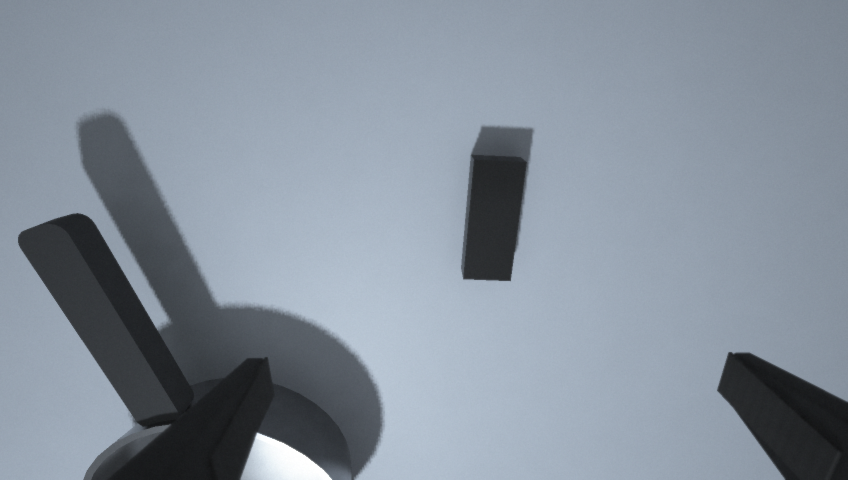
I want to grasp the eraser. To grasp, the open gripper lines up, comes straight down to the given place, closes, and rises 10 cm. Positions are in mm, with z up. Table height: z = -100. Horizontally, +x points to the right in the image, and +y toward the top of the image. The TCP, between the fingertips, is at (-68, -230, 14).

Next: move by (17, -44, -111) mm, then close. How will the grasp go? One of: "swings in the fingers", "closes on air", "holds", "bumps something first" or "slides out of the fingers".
closes on air

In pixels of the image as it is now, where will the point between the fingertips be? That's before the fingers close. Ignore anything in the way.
(489, 301)

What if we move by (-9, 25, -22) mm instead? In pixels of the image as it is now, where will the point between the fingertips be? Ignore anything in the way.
(453, 241)

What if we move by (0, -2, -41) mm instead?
(475, 296)

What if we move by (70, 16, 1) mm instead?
(825, 315)
